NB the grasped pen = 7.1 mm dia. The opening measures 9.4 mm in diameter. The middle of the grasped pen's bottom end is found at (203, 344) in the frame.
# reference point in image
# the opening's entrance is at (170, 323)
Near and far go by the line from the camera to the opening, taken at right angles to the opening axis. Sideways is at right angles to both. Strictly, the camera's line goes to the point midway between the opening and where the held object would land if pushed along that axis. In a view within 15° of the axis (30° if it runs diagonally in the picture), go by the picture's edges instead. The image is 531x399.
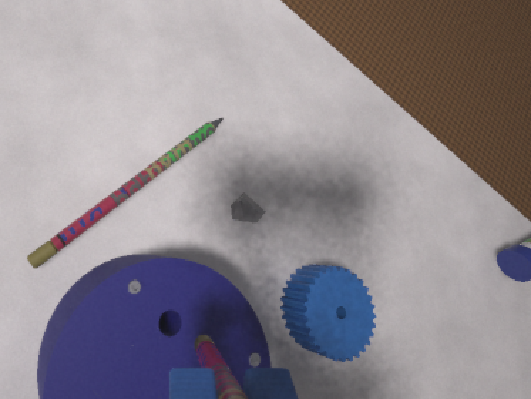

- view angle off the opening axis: 22°
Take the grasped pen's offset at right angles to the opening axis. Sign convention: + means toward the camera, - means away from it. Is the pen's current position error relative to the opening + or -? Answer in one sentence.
The error is -.
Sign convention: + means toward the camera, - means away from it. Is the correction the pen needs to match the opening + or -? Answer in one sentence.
The correction is +.
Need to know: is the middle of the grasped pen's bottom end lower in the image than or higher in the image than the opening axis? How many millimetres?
lower, 0.7 mm
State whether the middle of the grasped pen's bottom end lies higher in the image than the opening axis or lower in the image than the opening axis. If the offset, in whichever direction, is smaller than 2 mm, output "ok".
ok
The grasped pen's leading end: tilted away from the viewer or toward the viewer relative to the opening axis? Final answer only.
away
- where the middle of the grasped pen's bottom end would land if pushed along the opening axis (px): (196, 340)
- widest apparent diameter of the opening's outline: 27 px
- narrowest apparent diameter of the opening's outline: 23 px
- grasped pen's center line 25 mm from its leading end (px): (210, 360)
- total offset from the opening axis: 12.9 mm
